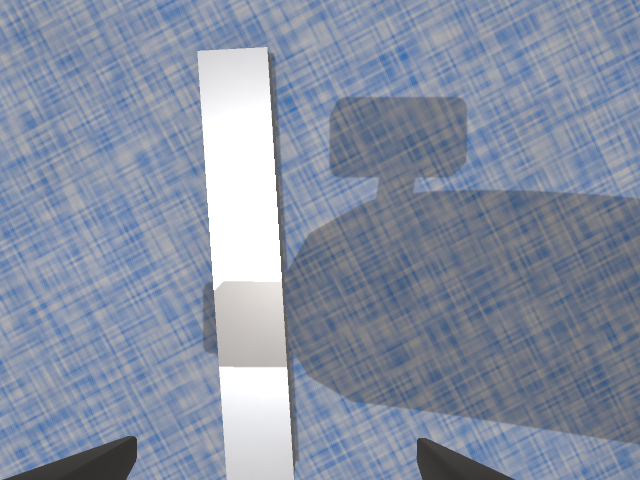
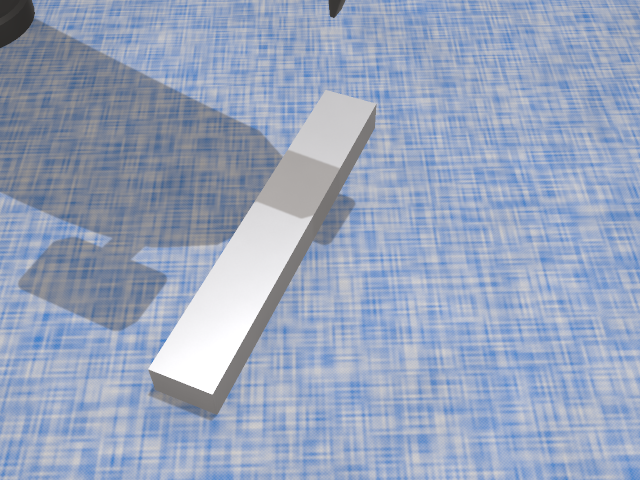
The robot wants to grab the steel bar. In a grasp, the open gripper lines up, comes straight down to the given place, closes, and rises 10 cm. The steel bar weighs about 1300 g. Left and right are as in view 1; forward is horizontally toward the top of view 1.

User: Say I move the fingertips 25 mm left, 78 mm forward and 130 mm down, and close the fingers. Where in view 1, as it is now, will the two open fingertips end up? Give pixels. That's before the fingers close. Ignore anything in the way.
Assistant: (175, 193) and (323, 195)

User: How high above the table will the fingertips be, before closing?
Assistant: 9 mm

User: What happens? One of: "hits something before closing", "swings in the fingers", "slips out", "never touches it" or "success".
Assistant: swings in the fingers

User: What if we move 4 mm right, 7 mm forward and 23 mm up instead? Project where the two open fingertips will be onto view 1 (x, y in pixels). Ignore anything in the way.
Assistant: (118, 465) and (453, 467)

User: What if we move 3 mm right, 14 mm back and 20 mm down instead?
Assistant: (169, 459) and (413, 460)

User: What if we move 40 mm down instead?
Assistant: (176, 396) and (394, 398)

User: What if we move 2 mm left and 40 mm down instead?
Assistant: (170, 396) and (389, 398)

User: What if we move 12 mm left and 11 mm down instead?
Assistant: (109, 431) and (369, 433)

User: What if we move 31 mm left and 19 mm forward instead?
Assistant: (24, 382) and (308, 385)

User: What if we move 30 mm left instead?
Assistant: (29, 448) and (311, 450)
